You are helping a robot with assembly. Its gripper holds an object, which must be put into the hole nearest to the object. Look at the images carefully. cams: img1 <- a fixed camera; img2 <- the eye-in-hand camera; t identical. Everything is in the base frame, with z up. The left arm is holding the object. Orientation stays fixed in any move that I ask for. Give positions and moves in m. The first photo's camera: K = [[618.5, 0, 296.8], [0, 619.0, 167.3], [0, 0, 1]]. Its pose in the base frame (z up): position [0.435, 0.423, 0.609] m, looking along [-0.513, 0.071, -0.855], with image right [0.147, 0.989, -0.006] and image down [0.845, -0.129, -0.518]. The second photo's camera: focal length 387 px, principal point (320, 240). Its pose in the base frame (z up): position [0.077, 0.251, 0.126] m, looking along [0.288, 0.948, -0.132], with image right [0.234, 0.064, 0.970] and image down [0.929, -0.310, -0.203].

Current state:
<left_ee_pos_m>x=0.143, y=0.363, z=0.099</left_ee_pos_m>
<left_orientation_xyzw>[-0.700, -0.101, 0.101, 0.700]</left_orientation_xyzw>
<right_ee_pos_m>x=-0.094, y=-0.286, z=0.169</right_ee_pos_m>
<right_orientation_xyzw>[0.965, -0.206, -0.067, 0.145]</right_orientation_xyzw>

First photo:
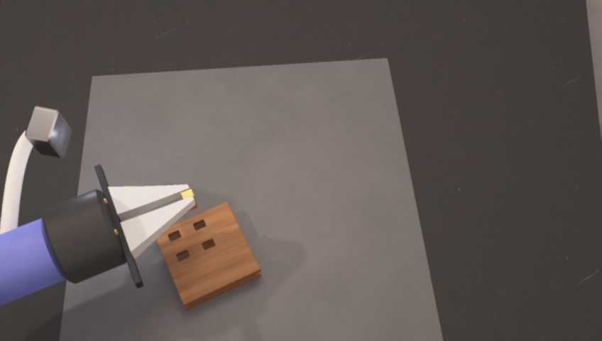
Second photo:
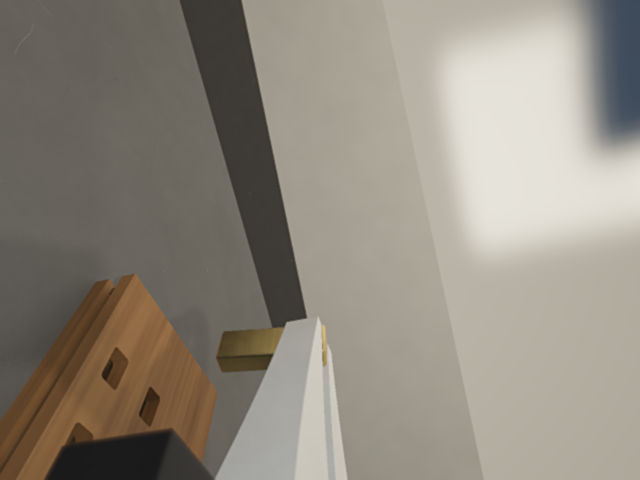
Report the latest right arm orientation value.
[0.965, -0.206, -0.067, 0.145]

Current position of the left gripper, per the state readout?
x=0.143, y=0.363, z=0.099

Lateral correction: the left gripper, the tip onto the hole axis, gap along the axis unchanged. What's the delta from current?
x=0.001, y=0.003, z=0.000
